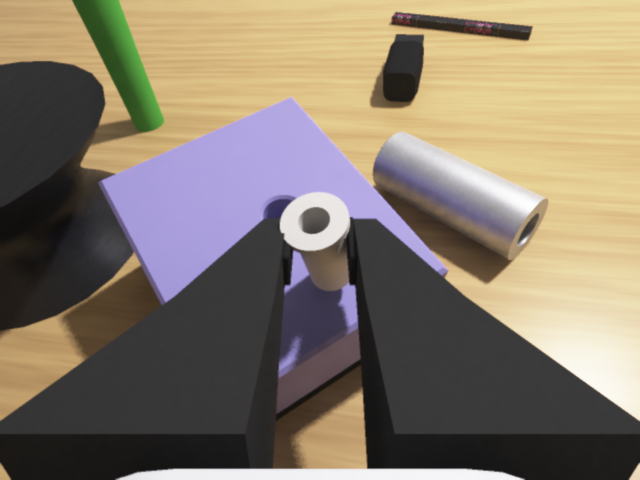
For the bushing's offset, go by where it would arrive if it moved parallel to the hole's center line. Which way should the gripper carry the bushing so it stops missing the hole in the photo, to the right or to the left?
It should carry it to the left.

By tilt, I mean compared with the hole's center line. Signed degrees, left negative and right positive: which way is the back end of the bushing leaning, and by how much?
-11°

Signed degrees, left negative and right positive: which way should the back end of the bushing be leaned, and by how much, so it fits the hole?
+11°

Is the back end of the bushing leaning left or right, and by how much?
Left, 11°

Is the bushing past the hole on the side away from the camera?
No

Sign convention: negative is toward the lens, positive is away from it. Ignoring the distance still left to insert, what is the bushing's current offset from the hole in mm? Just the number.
-23.7

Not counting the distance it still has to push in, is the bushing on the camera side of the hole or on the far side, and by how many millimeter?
On the camera side, 23.7 mm.
